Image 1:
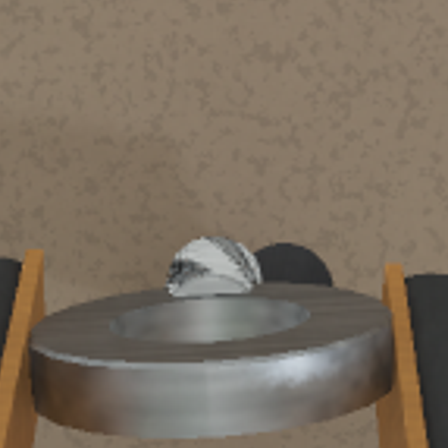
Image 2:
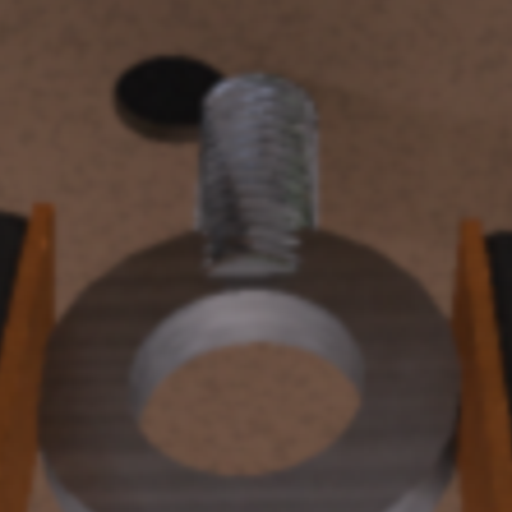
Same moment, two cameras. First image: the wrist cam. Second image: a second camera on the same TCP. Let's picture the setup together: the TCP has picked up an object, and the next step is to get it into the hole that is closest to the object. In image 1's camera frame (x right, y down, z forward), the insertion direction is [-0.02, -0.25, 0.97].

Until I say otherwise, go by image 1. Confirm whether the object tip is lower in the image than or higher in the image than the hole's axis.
higher
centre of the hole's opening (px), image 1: (284, 292)
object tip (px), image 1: (214, 282)
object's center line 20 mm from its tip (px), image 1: (212, 336)
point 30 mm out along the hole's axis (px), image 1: (297, 383)
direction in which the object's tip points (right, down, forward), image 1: [-0.02, -0.25, 0.97]
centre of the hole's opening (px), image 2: (173, 100)
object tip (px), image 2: (260, 112)
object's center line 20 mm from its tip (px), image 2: (251, 341)
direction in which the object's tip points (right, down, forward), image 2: [0.01, -0.77, 0.63]
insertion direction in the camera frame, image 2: [0.01, -0.77, 0.63]
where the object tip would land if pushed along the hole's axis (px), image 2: (260, 111)
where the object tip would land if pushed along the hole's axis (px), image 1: (214, 281)
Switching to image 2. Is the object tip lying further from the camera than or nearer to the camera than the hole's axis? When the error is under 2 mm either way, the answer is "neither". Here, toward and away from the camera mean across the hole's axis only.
neither
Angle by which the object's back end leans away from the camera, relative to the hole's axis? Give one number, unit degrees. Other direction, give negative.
0
